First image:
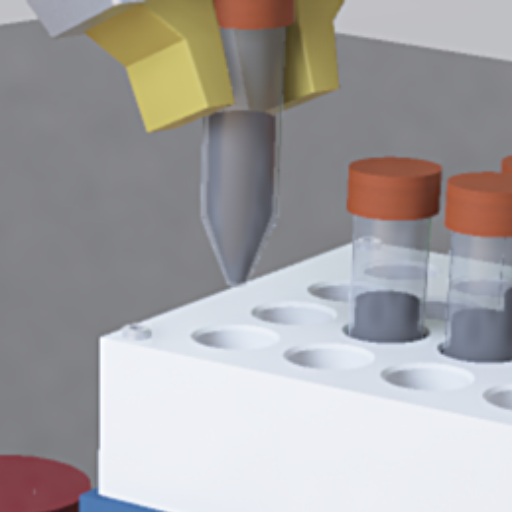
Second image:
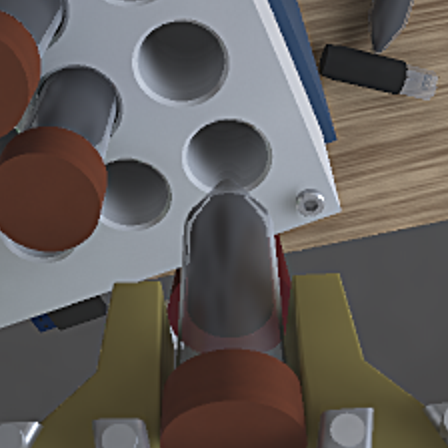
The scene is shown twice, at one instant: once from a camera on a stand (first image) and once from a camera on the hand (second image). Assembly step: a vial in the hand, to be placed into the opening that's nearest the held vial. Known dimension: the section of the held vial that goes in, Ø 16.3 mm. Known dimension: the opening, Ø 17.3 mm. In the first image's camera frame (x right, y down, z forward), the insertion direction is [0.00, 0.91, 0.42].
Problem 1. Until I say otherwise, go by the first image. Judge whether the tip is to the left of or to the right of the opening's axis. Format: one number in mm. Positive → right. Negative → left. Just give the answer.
0
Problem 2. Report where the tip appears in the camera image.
(237, 284)
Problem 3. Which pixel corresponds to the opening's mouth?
(235, 336)
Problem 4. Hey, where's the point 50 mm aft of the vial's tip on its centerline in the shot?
(244, 43)
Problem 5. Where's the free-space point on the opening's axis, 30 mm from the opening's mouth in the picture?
(239, 197)
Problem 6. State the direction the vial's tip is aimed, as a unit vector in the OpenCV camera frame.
[0.00, 0.91, 0.42]
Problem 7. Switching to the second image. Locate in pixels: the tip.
(227, 187)
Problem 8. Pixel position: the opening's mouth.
(227, 158)
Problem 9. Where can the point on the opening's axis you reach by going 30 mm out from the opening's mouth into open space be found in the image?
(228, 244)
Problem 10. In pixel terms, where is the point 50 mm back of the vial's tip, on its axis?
(231, 374)
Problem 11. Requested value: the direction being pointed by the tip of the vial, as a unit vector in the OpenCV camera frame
[-0.03, -0.57, 0.82]
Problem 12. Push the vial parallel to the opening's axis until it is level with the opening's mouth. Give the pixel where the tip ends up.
(227, 157)
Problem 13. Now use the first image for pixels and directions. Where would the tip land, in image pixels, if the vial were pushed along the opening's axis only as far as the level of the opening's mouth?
(235, 337)
